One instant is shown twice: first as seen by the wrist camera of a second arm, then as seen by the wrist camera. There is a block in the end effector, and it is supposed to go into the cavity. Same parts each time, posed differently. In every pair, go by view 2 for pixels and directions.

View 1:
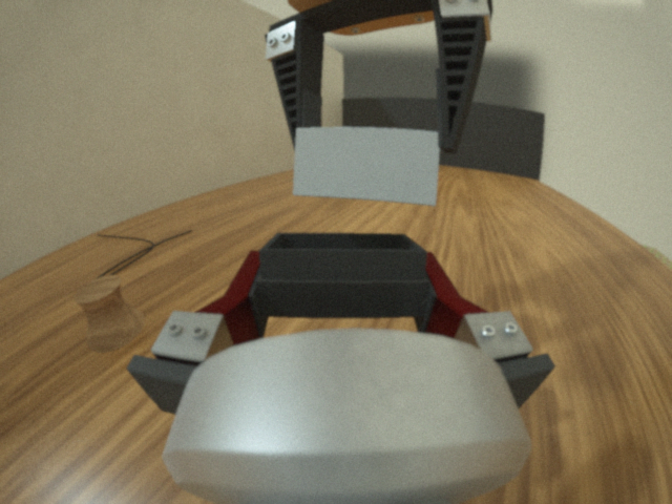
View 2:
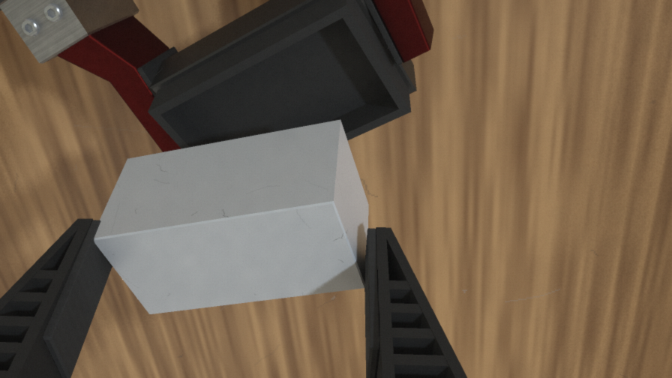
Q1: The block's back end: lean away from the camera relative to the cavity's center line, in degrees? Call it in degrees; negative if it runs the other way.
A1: +3
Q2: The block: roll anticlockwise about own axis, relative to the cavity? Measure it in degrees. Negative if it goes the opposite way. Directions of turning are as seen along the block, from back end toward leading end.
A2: -15
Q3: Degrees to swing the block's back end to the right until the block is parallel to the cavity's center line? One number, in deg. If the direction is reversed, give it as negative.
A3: +1
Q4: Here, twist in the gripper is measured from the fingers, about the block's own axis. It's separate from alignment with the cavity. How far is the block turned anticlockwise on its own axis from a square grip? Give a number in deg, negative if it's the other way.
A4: +16
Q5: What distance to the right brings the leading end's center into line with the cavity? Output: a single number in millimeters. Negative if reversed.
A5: +3.3
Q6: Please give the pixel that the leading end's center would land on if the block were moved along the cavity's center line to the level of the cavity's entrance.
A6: (258,141)

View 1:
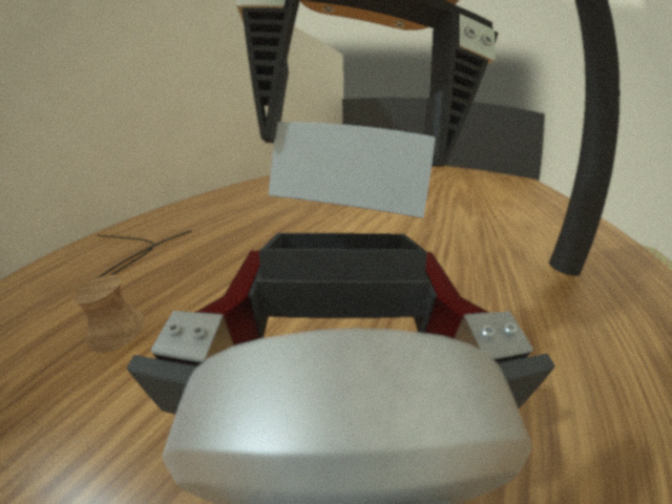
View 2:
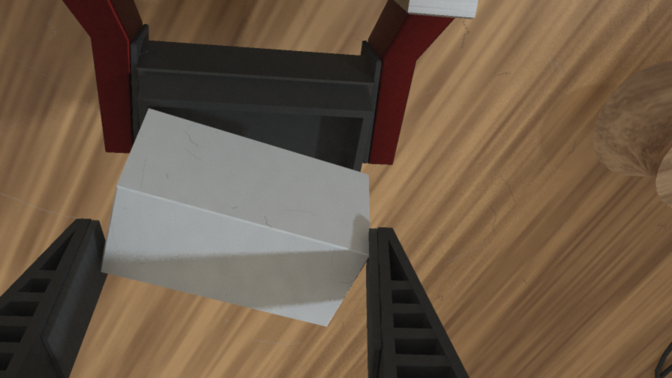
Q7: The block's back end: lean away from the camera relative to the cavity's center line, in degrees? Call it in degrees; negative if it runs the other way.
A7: 0
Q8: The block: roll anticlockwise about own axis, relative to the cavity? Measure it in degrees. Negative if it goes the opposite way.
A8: -13
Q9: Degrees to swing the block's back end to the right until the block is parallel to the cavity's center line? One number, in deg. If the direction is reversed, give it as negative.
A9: +7
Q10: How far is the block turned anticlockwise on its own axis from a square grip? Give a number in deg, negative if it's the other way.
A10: -19
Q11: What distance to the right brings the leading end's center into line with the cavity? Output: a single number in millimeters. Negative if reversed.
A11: +1.8
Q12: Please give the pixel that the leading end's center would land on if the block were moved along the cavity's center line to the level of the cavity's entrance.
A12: (248,144)
